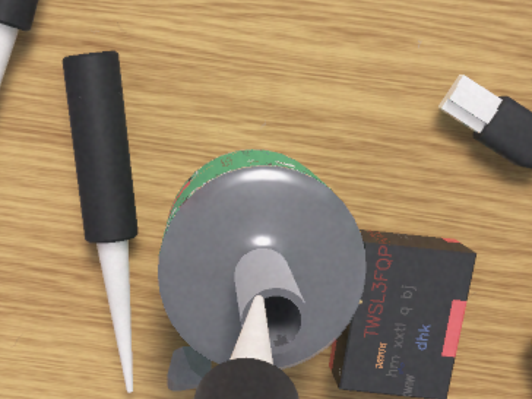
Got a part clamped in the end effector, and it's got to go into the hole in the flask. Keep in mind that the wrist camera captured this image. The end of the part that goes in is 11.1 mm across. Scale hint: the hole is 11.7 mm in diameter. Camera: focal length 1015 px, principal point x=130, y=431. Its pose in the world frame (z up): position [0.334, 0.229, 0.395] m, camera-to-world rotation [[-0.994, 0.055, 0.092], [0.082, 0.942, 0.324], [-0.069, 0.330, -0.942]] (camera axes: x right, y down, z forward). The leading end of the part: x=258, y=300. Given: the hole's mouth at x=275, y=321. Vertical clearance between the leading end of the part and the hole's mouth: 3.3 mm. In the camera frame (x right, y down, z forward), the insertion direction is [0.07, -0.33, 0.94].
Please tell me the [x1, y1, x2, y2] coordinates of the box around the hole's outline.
[249, 296, 301, 346]

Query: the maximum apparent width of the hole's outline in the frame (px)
52

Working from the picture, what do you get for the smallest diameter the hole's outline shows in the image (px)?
50

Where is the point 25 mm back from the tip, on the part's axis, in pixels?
x=253, y=342

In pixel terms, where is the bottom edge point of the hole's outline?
x=274, y=346

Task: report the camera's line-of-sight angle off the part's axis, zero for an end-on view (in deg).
19.4

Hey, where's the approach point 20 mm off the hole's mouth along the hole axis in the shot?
x=281, y=343

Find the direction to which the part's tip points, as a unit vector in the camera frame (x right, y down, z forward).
[0.15, -0.45, 0.88]

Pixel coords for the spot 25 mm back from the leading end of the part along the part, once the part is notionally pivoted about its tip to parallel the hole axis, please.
x=265, y=326

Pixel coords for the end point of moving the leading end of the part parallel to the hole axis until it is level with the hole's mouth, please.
x=257, y=297

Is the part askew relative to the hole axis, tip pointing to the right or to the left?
right

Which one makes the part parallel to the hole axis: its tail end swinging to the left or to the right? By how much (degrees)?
4.8 deg right

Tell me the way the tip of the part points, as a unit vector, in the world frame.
[-0.09, -0.12, -0.99]

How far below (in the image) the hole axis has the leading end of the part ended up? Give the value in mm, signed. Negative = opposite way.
-5.5

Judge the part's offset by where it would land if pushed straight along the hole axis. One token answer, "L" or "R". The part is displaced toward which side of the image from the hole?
L

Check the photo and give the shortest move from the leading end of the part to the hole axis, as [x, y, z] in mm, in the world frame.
[-3.7, 5.8, 0.0]

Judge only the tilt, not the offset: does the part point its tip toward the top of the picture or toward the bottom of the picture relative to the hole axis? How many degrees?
7.5 deg up

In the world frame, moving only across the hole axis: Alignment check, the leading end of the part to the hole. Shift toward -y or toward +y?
+y
